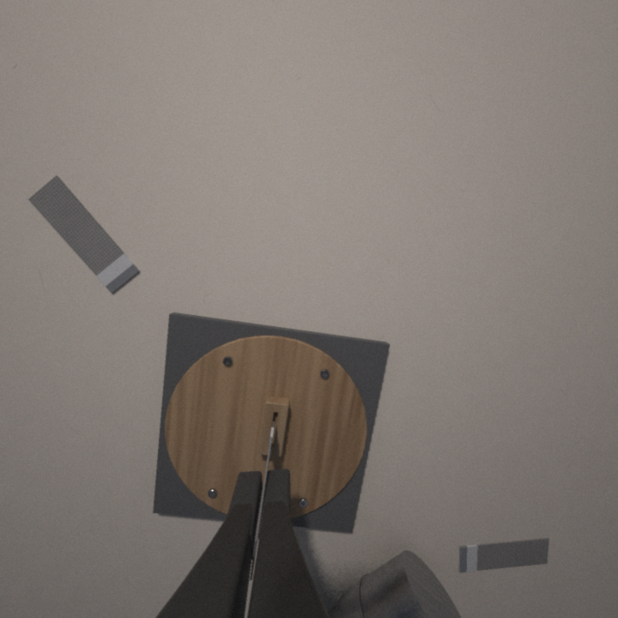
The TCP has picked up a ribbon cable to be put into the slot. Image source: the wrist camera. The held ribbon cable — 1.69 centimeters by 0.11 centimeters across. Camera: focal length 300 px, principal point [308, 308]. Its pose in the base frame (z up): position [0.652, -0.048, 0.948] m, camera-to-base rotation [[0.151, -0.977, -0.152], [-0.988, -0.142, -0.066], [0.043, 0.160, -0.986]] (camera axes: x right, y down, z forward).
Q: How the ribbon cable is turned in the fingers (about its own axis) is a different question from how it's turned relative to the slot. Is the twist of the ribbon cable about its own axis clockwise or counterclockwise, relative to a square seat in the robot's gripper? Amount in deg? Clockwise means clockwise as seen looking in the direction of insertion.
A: clockwise, 10°

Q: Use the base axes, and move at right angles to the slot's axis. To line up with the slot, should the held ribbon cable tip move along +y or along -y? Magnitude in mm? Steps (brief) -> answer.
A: Move right ≈ 0.4 mm, along [0.01, -1.00, 0.00]
Move farther from the camera ≈ -2.3 mm, along [-1.00, -0.01, 0.00]
y: 0.4 × -1.0 + -2.3 × -0.01 = -0.4 mm
=> -y, 0.4 mm

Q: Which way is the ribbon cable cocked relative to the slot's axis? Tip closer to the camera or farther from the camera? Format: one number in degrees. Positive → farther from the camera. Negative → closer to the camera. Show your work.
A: Tip at [271, 436]
50 mm back along its center line: [254, 552]
If it were straight, that would be at [258, 532]
The difference has a component of 21.9 px farther from the camera
At about 2.86 px/mm, that's 21.9 / 2.86 = 7.7 mm
Its rear end leans asin(7.7 / 50) = 9° that way, so its tip points closer to the camera
=> -9

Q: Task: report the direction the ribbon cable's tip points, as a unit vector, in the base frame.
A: [0.15, -0.01, -0.99]

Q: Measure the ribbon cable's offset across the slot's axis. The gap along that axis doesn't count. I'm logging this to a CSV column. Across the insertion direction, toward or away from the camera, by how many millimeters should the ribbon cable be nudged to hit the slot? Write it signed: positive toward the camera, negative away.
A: 2.3

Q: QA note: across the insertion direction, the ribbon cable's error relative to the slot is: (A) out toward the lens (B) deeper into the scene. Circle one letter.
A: B

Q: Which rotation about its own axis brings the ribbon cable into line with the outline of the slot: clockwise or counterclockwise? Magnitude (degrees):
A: clockwise, 1°

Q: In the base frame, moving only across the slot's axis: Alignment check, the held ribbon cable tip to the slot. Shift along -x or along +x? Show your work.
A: Move right ≈ 0.4 mm, along [0.01, -1.00, 0.00]
Move farther from the camera ≈ -2.3 mm, along [-1.00, -0.01, 0.00]
x: 0.4 × 0.01 + -2.3 × -1.0 = 2.3 mm
=> +x

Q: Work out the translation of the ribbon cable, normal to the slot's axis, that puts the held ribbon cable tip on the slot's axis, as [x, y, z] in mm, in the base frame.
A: [2.3, -0.4, 0.0]
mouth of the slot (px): [273, 430]
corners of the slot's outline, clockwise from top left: [273, 412], [278, 412], [273, 447], [268, 447]
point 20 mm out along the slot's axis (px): [269, 458]
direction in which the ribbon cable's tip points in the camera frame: [-0.01, -0.31, 0.95]
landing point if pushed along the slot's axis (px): [272, 434]
